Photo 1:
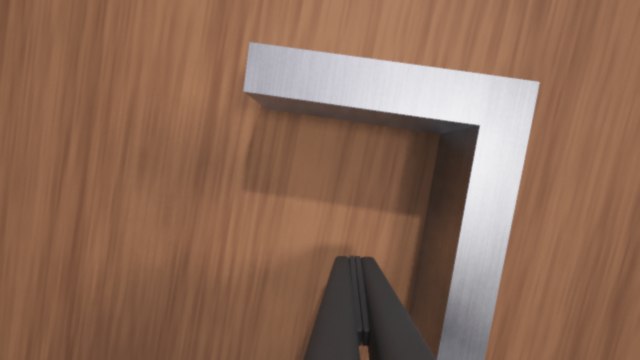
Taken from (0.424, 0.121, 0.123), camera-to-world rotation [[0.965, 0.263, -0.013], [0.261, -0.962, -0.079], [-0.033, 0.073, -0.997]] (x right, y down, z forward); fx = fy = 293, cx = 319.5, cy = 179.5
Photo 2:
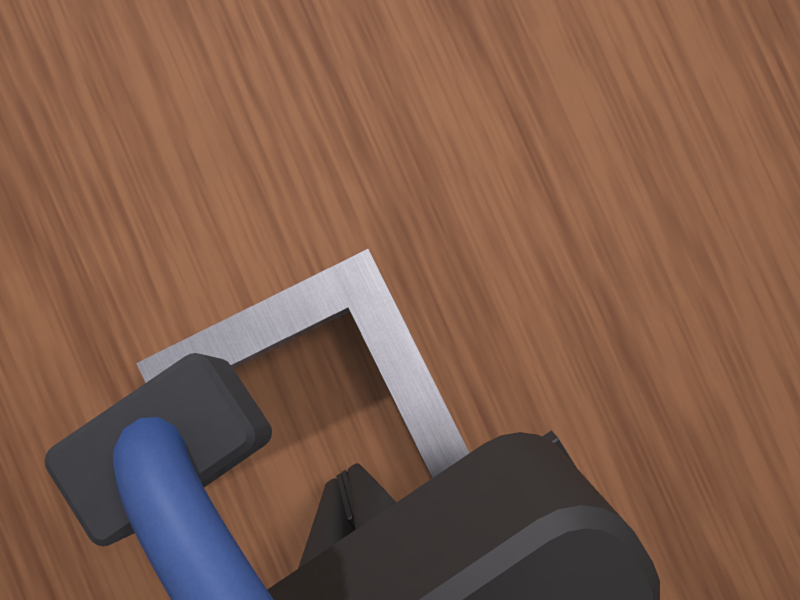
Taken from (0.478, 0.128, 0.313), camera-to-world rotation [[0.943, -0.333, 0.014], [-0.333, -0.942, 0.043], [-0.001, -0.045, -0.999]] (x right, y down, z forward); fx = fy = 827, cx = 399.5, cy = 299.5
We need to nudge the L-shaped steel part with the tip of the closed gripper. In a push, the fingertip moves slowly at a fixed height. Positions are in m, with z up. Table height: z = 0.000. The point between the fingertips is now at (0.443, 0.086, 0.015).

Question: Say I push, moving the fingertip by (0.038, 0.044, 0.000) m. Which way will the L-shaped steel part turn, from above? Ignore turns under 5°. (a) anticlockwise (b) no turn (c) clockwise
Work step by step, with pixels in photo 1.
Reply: The push goes from (354, 262) to (490, 175).
In photo 1, it goes mostly right.
The center of mass is at (417, 164).
The push's line passes below the center of mass.
Pushing right, below the center of mass, turns it counterclockwise.
Answer: a

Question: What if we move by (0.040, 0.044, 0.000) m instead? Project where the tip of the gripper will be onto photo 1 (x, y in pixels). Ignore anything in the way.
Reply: (493, 177)
